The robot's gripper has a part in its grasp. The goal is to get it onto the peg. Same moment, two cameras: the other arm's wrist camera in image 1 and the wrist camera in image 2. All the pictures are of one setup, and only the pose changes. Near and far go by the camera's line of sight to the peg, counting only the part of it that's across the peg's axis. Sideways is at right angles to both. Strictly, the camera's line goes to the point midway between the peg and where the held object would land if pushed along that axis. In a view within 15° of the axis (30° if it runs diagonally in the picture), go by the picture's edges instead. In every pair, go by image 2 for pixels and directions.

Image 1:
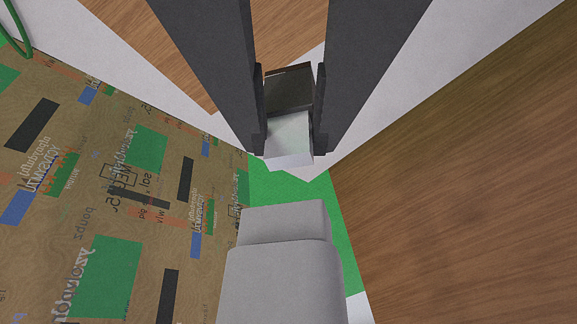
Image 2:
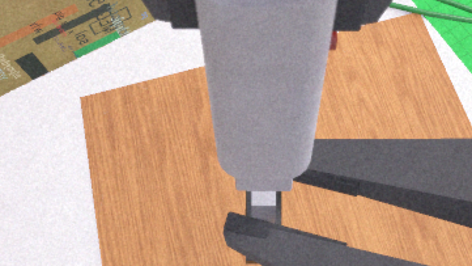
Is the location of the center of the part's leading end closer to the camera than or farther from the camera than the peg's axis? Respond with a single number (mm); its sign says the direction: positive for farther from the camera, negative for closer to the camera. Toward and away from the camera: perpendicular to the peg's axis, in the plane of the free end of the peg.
0.0
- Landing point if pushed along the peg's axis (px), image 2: (263,178)

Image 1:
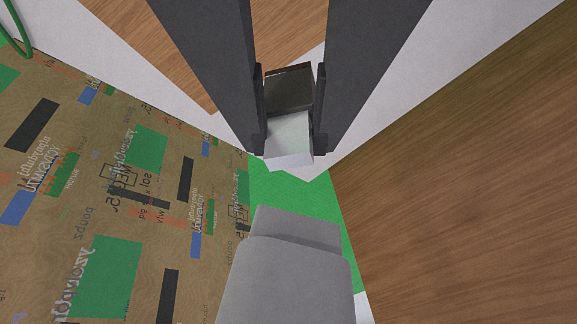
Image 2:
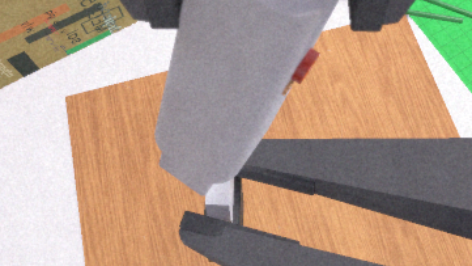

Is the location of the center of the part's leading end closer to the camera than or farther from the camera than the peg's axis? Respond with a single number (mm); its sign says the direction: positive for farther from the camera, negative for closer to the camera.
-1.1
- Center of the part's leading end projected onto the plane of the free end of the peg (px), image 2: (212,182)

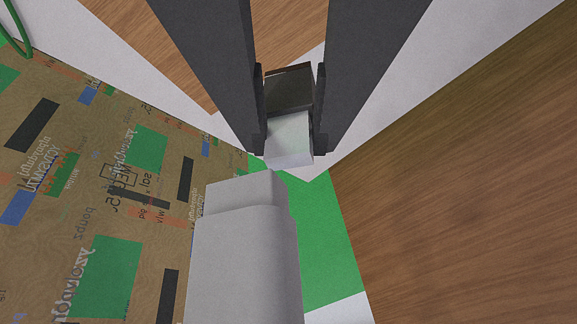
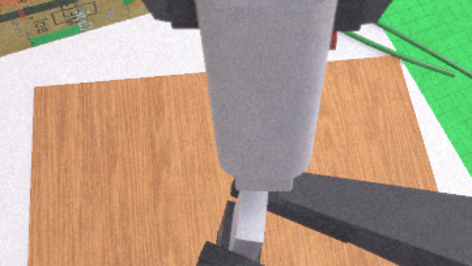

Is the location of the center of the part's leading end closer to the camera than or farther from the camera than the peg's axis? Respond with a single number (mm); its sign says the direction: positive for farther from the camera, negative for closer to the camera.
16.0
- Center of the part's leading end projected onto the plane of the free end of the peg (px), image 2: (259,161)

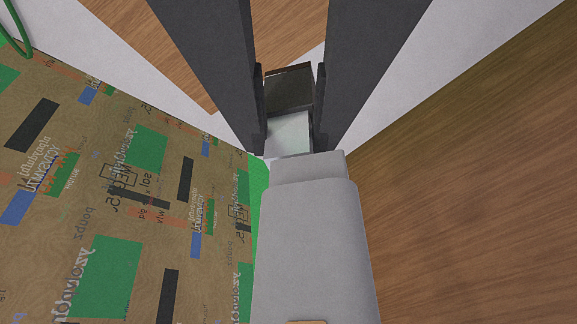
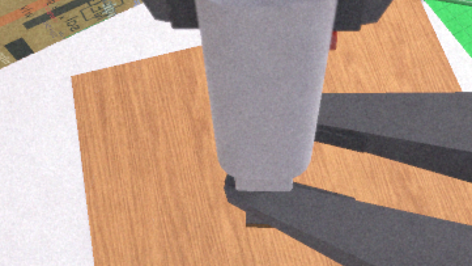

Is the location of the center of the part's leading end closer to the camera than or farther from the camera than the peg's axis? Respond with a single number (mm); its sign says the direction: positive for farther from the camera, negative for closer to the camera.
-8.4
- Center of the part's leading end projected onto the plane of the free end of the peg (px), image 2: (264,154)

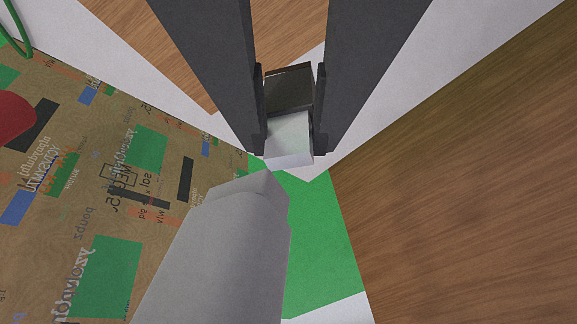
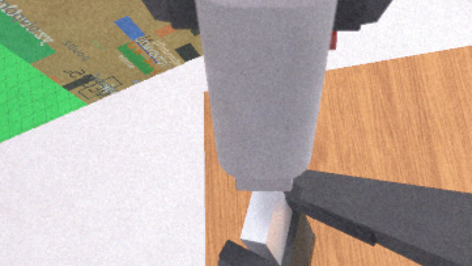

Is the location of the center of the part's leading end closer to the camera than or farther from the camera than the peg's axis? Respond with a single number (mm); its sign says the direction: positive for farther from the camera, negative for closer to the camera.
11.5
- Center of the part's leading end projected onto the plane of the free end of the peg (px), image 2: (272,165)

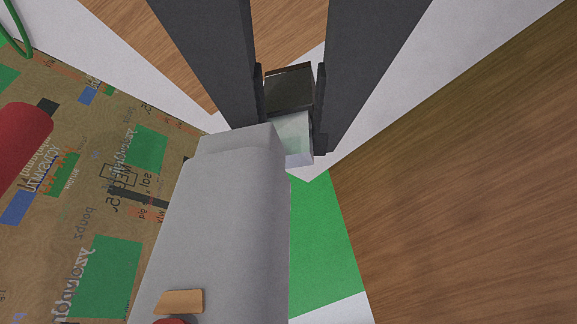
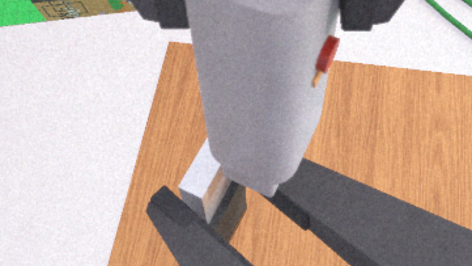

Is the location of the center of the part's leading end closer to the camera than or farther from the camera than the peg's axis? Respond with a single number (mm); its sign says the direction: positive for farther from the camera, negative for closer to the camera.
3.4
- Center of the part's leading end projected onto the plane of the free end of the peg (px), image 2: (265,149)
